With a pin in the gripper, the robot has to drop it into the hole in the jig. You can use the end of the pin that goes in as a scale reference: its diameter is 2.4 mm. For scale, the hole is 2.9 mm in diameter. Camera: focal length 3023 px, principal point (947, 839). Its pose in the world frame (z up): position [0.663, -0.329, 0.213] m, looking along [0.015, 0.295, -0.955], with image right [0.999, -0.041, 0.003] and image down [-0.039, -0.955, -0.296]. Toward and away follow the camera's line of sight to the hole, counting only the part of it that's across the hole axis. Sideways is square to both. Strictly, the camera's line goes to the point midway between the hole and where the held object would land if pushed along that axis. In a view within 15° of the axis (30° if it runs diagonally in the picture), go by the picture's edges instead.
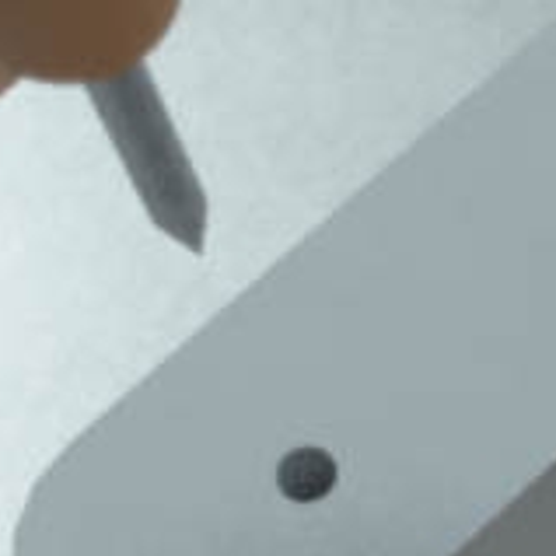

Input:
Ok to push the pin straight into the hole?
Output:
Yes. It's lined up and straight, so guide it straight in.
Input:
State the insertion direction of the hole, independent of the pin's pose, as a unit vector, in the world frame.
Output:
[0.00, 0.00, -1.00]
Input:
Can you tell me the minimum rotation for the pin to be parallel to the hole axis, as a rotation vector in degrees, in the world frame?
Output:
[0, 0, 0]
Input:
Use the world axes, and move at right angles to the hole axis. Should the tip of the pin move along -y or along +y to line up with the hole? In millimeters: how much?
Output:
0.1 mm +y
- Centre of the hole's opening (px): (306, 474)
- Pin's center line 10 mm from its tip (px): (136, 121)
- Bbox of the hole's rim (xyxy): [275, 446, 337, 502]
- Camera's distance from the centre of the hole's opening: 14.7 cm
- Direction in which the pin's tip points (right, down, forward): [-0.01, 0.30, 0.95]
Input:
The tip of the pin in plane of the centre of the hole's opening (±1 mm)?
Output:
No
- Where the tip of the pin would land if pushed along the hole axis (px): (308, 476)
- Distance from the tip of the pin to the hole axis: 0.1 mm
